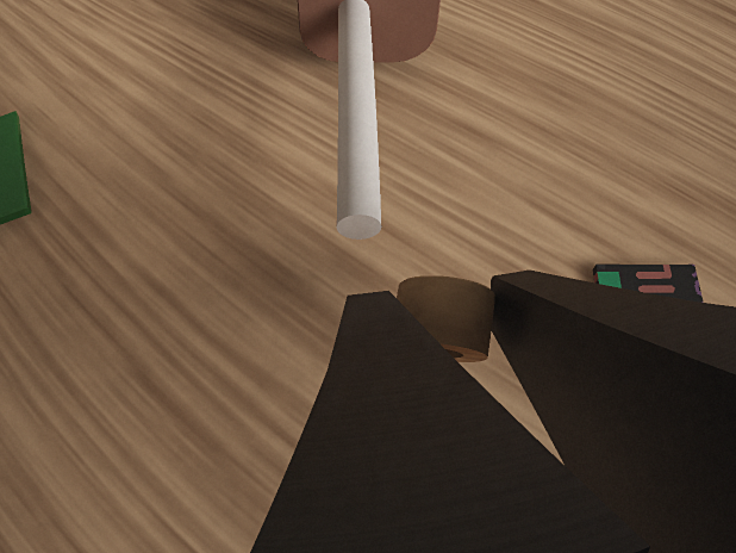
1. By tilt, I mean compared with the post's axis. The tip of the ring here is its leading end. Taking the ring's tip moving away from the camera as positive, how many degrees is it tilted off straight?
-11°
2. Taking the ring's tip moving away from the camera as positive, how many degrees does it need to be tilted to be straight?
11°
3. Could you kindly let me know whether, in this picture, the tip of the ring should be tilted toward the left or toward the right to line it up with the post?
The tip should be tilted toward the left.
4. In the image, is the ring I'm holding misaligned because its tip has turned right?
Yes
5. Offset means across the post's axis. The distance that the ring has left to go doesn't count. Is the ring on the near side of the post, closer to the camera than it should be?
No
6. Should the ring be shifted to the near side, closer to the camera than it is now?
Yes
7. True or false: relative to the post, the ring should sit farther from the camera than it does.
False
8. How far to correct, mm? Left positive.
13.2 mm
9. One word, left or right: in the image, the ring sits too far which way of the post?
right
